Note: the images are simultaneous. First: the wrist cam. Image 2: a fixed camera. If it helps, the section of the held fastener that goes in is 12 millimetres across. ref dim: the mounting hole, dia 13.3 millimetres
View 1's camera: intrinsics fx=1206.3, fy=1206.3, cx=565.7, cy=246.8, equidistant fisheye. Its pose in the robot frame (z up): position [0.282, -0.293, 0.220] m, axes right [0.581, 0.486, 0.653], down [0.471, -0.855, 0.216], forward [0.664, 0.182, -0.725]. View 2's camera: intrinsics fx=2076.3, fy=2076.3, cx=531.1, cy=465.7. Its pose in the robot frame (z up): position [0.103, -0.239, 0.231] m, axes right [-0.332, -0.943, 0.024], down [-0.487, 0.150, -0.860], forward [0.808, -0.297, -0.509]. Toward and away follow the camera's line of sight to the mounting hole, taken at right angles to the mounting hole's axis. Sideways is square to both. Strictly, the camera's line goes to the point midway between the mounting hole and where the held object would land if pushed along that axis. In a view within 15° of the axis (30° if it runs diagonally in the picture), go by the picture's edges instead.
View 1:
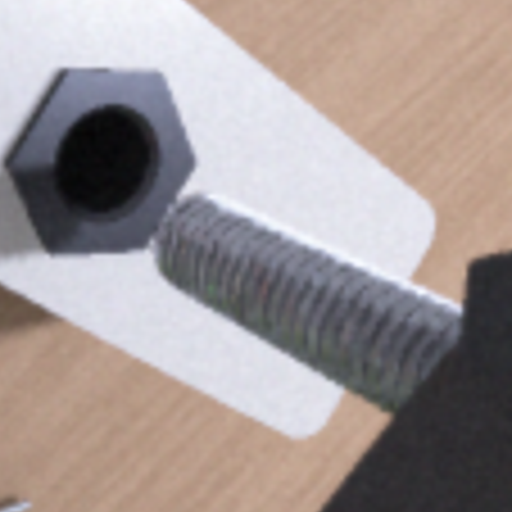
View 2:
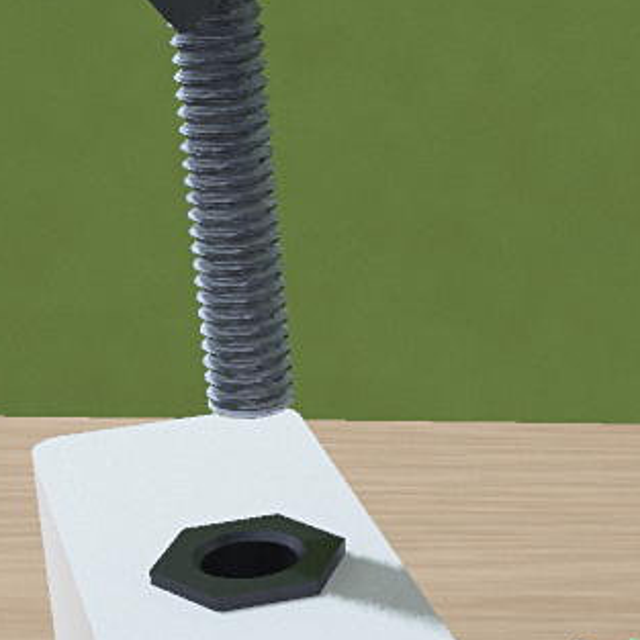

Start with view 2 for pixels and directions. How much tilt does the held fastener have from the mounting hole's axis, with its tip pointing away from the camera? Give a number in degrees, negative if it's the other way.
0
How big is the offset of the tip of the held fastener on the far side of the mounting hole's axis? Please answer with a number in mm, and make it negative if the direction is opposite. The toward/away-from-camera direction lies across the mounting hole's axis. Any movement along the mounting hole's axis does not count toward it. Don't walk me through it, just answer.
4.0
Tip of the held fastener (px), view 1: (194, 240)
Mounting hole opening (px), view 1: (107, 164)
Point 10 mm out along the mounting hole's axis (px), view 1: (143, 183)
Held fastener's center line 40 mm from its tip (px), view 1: (421, 358)
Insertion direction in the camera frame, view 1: [-0.73, -0.28, 0.63]
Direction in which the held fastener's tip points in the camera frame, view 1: [-0.74, -0.27, 0.62]
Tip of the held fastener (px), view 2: (251, 404)
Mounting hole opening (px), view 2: (248, 553)
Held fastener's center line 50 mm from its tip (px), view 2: (217, 33)
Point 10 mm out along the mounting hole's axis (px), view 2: (242, 487)
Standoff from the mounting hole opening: 20.2 mm
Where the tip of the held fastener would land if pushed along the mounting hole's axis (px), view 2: (262, 540)
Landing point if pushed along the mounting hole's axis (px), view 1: (116, 196)
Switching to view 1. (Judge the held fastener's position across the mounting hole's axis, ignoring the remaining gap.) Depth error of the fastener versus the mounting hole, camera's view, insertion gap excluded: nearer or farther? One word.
farther
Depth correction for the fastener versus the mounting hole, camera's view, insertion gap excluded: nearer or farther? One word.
nearer
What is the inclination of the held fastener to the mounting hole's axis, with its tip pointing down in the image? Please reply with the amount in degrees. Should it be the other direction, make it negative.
1
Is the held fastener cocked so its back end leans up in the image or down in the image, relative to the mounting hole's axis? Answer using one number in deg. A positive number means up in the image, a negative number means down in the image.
1
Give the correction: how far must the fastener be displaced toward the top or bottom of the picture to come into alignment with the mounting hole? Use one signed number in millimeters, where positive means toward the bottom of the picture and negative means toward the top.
-3.1 mm
